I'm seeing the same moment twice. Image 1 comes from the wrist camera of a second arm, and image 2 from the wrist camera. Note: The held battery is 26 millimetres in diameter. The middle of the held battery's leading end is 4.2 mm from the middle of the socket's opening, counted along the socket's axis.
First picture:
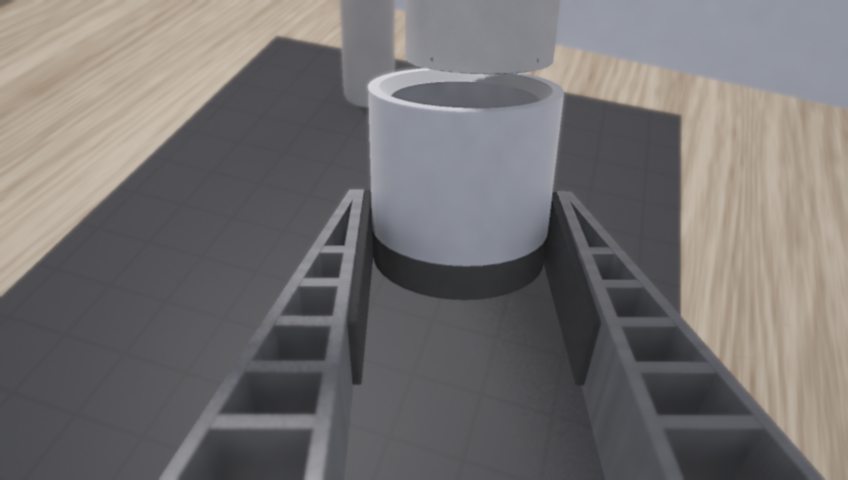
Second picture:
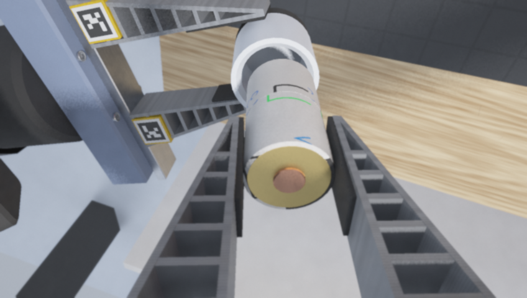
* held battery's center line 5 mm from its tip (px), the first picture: [480, 30]
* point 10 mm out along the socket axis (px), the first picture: [467, 26]
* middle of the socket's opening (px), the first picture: [465, 86]
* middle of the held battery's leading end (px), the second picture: [280, 89]
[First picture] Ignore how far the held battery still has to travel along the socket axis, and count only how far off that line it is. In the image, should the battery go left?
Yes
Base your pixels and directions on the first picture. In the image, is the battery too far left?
No
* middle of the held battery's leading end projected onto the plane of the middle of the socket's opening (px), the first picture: [477, 84]
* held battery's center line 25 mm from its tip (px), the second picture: [284, 127]
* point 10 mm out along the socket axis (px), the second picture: [275, 93]
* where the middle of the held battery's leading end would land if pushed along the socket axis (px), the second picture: [280, 84]
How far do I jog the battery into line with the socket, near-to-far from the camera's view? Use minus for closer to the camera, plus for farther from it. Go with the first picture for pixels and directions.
-1.9 mm
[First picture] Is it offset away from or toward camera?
Away
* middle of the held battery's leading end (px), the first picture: [478, 60]
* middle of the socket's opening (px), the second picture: [275, 80]
